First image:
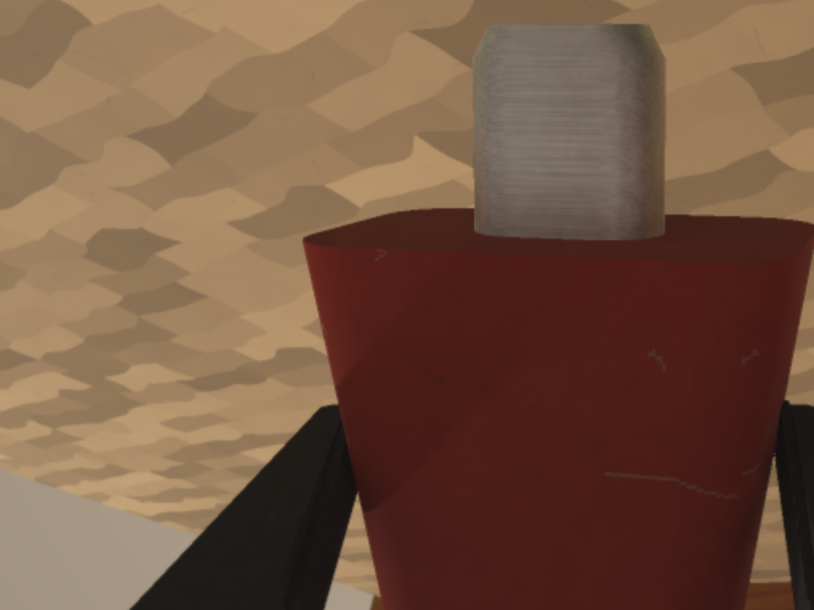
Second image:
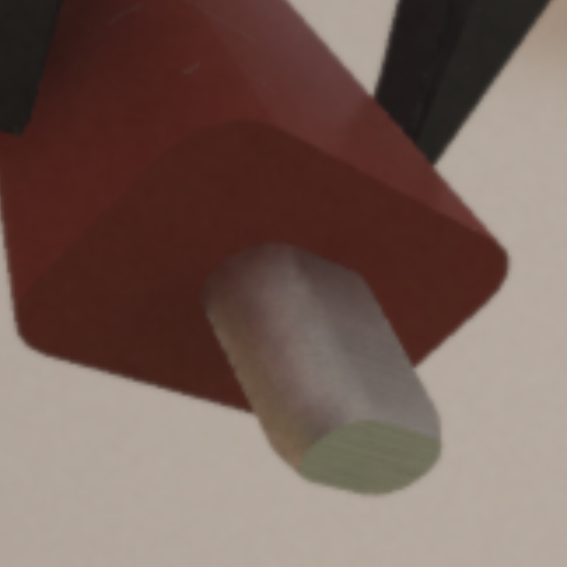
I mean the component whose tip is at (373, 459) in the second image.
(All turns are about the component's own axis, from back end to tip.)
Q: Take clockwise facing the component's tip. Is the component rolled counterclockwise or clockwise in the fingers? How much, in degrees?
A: Clockwise, 14 degrees
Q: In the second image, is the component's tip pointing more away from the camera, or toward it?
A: Toward
